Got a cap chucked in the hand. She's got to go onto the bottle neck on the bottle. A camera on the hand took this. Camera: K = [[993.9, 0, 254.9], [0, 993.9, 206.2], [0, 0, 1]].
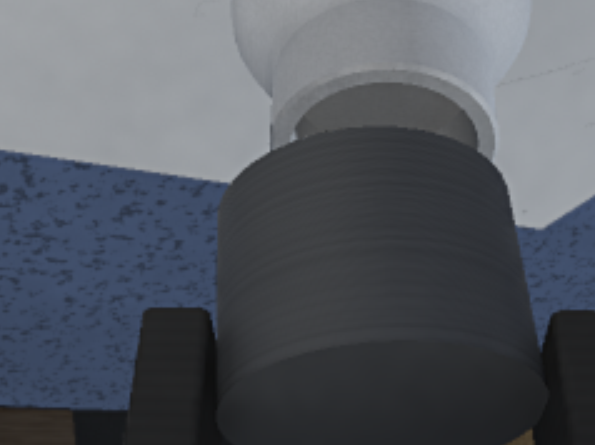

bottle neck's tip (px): (383, 150)
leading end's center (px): (361, 216)
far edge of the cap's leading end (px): (363, 288)
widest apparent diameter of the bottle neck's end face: 221 px
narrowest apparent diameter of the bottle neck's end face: 149 px
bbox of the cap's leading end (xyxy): [217, 124, 508, 289]
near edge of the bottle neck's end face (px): (382, 69)
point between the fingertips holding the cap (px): (376, 354)
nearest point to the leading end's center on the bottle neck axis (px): (385, 224)
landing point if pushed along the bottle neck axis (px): (360, 142)
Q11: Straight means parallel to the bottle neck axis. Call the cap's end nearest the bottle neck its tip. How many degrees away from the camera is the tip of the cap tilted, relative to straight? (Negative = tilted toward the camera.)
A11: -5°
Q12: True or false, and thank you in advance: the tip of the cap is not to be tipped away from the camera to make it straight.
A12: False
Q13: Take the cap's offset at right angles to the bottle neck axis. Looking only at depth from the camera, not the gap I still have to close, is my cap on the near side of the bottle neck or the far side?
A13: It's on the near side.
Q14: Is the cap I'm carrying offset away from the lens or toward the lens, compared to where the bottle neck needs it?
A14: It's offset toward the lens.
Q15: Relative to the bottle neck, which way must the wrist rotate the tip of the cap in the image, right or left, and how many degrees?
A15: Right, 4 degrees
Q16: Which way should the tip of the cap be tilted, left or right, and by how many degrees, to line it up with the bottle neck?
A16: Right, 4 degrees
